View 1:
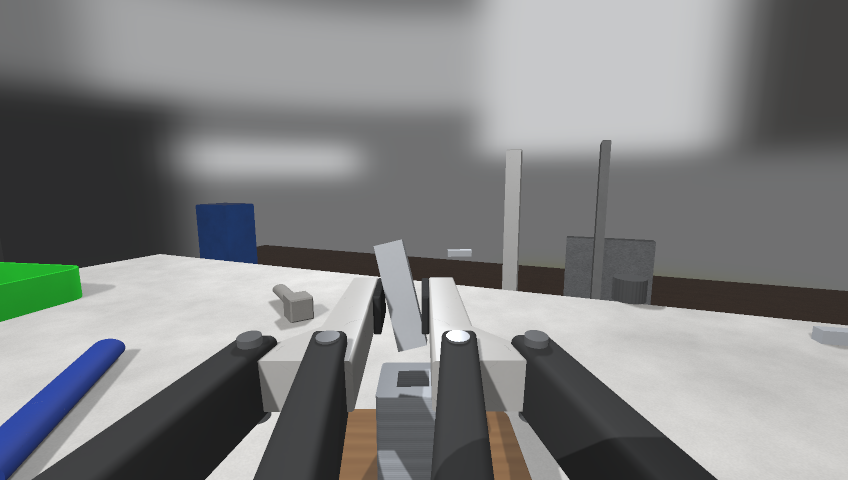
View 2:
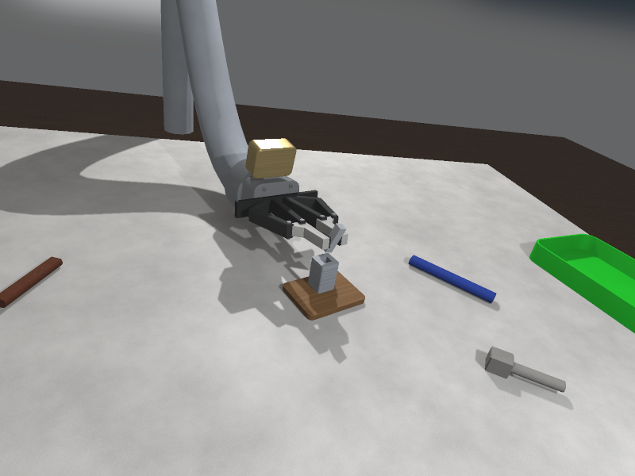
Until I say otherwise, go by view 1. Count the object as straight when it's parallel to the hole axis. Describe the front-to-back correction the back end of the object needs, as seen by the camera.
Leaning toward the camera

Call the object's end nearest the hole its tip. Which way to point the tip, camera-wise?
Away from the camera.

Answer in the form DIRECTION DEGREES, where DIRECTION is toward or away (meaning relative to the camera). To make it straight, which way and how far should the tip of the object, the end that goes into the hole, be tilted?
away 13

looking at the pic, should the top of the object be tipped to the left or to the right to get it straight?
right

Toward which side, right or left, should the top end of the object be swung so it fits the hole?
right

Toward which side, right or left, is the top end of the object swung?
left

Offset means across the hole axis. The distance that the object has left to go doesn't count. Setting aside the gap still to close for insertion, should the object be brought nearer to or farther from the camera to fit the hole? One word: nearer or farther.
farther

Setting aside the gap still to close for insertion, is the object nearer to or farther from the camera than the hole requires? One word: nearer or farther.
nearer

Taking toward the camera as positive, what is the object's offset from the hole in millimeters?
1.5 mm
